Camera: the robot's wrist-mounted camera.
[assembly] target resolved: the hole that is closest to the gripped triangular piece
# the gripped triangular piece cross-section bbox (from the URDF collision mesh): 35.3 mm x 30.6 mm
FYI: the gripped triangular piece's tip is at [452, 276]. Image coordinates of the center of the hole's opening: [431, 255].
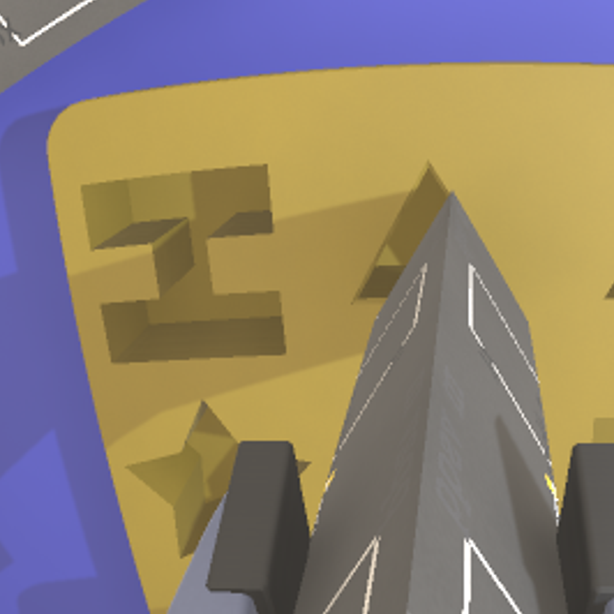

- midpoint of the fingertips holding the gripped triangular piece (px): [432, 492]

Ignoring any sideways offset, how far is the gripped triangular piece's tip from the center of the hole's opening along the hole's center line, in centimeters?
Hard to tell from nearly end-on: roughly 0.10 to 2.10 cm. A side view would help.
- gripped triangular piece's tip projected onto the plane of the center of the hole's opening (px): [451, 269]
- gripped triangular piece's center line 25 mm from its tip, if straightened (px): [452, 311]

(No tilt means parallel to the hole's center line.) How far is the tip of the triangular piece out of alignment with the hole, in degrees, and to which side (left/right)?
2 degrees, right

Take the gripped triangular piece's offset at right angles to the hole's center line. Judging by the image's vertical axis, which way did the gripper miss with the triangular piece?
Down

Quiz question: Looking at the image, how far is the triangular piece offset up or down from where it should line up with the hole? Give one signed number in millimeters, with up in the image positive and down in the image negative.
-3.3 mm

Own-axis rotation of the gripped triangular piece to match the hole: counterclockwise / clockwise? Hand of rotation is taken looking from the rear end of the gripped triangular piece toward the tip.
counterclockwise

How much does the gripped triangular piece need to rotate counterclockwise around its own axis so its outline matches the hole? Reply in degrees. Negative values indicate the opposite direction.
2

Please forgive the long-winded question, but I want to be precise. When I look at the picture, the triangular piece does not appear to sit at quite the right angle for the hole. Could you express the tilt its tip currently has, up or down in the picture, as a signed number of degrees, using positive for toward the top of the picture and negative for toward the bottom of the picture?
+2°
